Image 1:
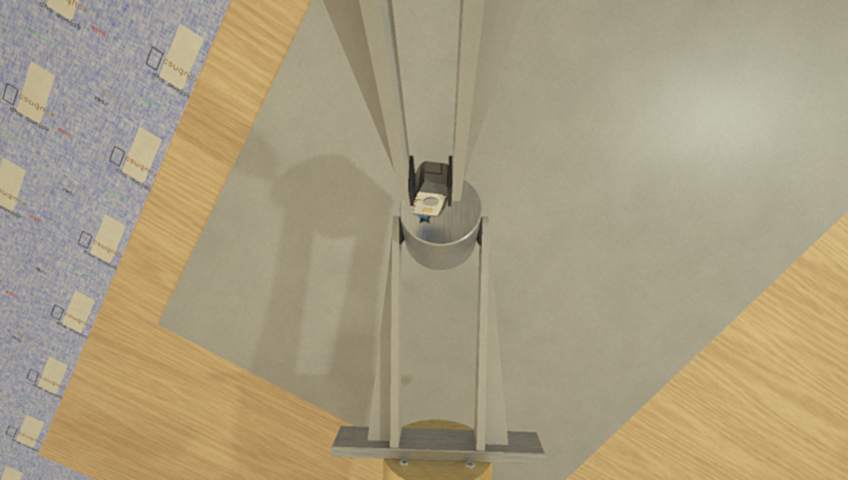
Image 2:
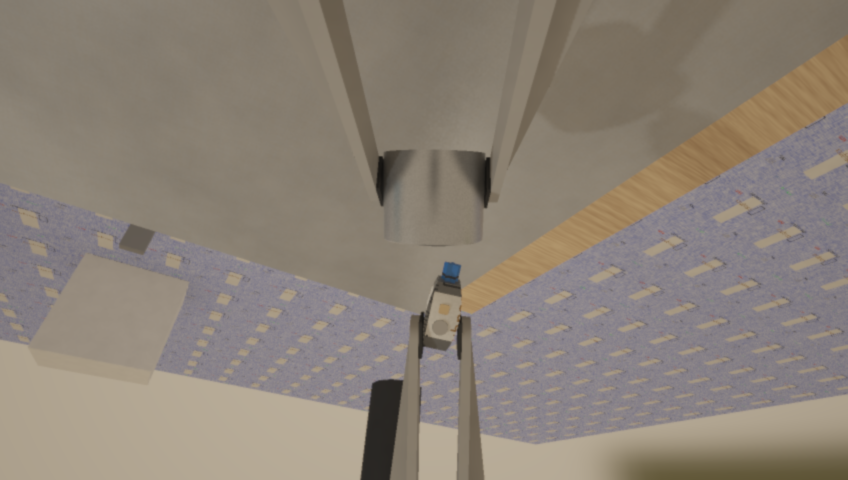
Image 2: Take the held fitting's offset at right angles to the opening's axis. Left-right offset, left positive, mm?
-1 mm

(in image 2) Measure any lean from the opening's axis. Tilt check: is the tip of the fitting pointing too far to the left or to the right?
right

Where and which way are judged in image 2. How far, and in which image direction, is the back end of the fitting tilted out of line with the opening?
11° to the left

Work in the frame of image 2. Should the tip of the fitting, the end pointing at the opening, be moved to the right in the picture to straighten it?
No

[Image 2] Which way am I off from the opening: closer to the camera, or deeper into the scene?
Closer to the camera.

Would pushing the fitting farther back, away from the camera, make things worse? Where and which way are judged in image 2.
No
